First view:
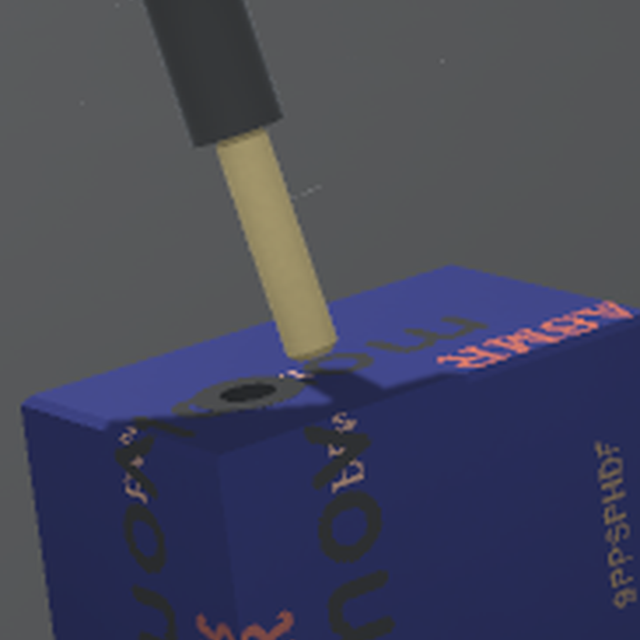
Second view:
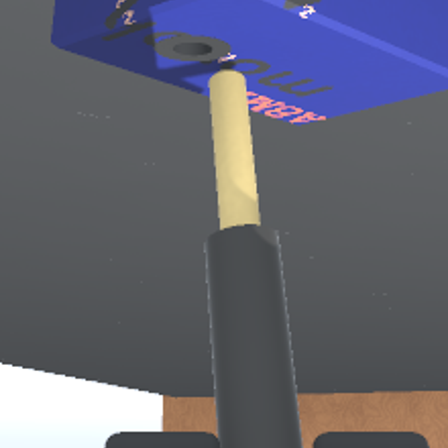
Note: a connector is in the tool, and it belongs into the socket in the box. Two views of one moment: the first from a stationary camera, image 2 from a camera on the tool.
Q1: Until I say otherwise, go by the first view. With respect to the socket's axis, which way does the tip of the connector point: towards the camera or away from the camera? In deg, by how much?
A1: Towards, 8.4°

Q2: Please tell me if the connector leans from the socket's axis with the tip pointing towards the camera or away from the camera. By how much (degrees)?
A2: Towards, 8.4°

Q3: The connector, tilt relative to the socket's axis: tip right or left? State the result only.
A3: Right

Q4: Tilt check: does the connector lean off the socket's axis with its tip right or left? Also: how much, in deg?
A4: Right, 11.4°

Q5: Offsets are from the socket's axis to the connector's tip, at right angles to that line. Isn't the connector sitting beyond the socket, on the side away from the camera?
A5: Yes
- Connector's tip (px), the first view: (315, 355)
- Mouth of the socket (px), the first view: (248, 393)
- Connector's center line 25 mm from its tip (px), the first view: (208, 44)
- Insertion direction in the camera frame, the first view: [0.08, 0.97, 0.21]
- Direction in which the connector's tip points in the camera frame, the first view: [0.30, 0.95, 0.11]
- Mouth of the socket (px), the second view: (192, 48)
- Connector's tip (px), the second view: (226, 76)
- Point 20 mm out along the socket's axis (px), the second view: (184, 251)
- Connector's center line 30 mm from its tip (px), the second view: (253, 375)
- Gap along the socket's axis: 1.4 mm
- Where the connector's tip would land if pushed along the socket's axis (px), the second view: (226, 62)
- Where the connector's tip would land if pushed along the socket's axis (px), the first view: (317, 373)

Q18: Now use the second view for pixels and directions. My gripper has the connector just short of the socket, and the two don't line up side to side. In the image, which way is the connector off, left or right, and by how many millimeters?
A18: Right, 3.8 mm

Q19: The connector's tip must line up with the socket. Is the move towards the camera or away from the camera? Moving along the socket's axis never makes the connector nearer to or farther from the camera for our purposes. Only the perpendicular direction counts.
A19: Towards

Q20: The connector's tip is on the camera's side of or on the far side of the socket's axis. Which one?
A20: Far side
